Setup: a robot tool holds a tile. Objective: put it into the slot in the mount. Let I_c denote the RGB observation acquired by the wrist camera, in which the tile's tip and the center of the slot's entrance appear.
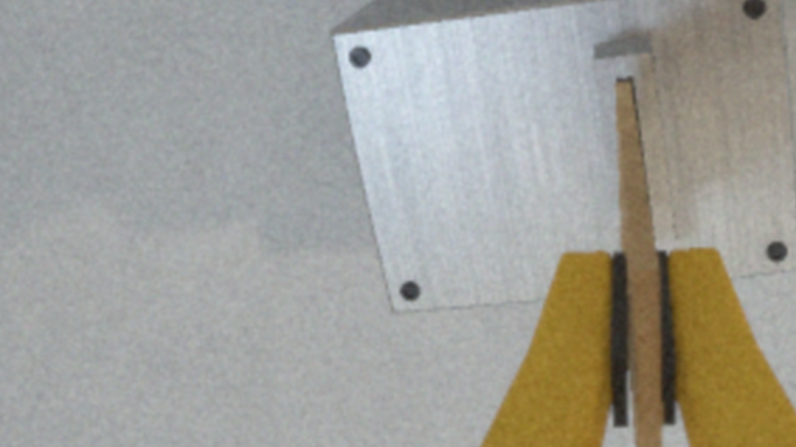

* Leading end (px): [625, 180]
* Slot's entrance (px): [637, 171]
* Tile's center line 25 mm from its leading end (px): [632, 244]
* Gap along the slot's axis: 9.2 mm
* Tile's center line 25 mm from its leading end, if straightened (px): [625, 244]
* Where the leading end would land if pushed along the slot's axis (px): [625, 161]
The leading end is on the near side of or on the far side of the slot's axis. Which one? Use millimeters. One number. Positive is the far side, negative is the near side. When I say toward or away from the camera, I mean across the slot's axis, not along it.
-1.8
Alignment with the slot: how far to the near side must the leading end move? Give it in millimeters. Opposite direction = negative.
-1.8
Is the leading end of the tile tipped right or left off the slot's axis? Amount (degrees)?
2 deg left
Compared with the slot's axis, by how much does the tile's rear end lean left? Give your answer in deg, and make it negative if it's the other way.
-2
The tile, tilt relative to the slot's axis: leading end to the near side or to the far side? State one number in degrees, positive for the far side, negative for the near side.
0
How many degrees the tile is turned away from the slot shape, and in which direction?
6° clockwise
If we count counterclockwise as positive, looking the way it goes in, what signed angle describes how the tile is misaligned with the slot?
-6°
